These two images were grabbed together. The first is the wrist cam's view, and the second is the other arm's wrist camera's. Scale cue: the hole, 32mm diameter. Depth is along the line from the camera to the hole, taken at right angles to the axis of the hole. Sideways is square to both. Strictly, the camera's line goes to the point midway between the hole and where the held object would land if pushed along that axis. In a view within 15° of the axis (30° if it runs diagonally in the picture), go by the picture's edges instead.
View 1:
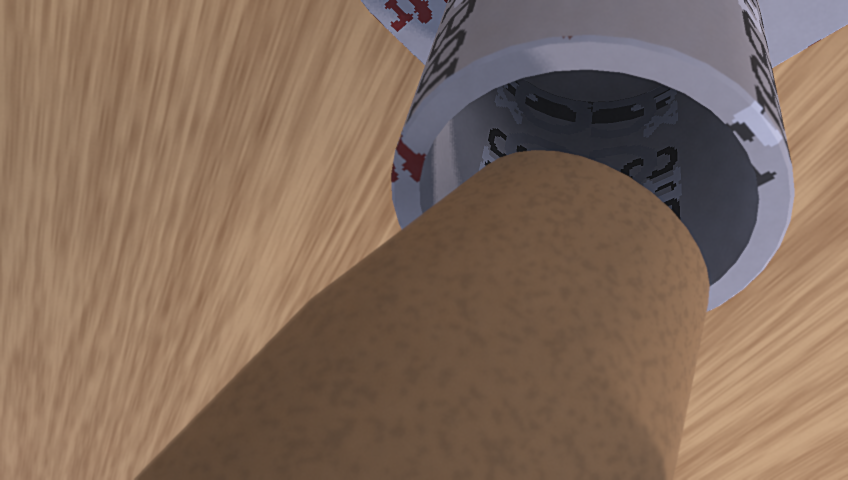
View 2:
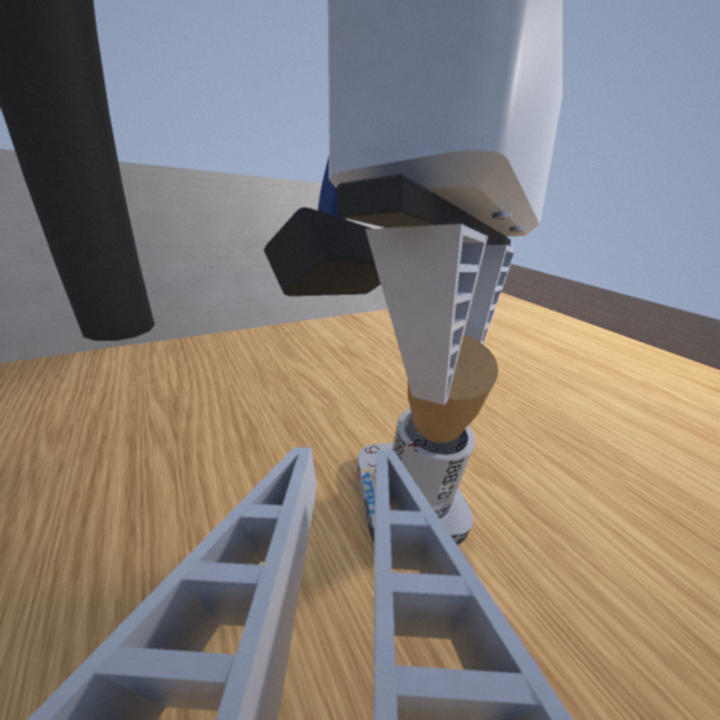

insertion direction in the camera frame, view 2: [-0.09, 0.87, 0.49]
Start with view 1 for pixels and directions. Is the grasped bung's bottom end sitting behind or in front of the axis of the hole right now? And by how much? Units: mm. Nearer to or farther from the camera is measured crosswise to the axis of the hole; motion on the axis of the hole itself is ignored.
0 mm
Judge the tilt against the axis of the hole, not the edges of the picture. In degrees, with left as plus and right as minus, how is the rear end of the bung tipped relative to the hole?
+21°
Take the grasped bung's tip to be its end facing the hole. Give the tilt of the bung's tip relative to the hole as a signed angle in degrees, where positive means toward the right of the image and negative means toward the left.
+21°
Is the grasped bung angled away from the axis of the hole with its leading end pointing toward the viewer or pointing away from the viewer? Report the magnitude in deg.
2° toward
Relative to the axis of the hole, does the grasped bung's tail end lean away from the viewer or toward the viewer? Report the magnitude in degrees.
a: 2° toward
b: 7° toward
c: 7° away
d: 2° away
d
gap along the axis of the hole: 6 mm
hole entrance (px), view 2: [435, 429]
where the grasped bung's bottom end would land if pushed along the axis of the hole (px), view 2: [435, 429]
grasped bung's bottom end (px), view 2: [437, 419]
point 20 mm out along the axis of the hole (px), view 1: [567, 379]
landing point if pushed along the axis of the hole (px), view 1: [581, 211]
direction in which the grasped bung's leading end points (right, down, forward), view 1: [0.52, -0.64, 0.57]
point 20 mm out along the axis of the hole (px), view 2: [444, 397]
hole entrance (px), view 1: [581, 212]
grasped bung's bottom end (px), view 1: [577, 258]
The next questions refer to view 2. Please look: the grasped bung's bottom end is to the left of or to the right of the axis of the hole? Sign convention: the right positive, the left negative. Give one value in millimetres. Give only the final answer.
0
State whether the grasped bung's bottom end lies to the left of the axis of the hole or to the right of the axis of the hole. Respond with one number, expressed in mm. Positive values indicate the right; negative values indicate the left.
0
